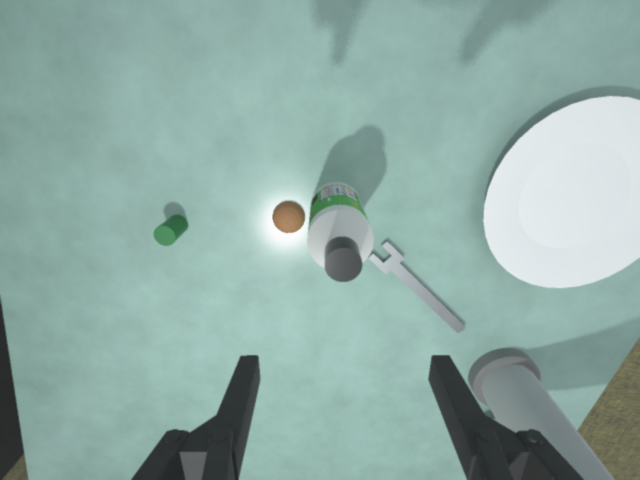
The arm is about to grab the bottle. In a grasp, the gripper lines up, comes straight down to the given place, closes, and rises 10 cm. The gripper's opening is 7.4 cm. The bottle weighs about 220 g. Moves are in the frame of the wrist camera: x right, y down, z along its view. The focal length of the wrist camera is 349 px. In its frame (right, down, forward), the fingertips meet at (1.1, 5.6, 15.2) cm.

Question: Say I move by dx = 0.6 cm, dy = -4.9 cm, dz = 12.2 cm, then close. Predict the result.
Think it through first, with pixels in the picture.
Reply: Open fingertips: (294, 249) and (388, 248)
Their height above the table: 13.1 cm
Way in: clear.
The fingers overlap it by 2.2 cm from their tips.
Width at the pads: 2.7 cm
Once gripped, the pads press on it head-on.
Weight: about 220 g
Center of mass: (338, 225), 0.4 cm horizontally from the middle of where it's gripped
The pads can hold that.
Answer: It's held firmly, and lifts cleanly.

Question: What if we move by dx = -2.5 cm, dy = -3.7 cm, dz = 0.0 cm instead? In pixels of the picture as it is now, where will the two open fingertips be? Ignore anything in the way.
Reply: (201, 283) and (371, 283)

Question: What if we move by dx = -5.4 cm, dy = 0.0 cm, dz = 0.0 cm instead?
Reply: (135, 368) and (305, 367)

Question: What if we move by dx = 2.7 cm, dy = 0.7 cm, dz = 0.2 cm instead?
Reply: (321, 381) and (488, 381)

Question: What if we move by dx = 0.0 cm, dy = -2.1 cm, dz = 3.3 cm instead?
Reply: (270, 305) and (410, 305)

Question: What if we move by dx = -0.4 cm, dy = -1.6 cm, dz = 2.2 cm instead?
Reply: (258, 320) and (407, 320)

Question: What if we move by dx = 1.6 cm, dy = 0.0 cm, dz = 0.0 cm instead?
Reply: (296, 368) and (466, 367)

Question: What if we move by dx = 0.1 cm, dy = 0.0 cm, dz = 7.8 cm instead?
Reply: (282, 324) and (394, 324)

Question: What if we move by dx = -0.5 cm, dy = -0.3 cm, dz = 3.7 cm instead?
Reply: (262, 338) and (399, 338)
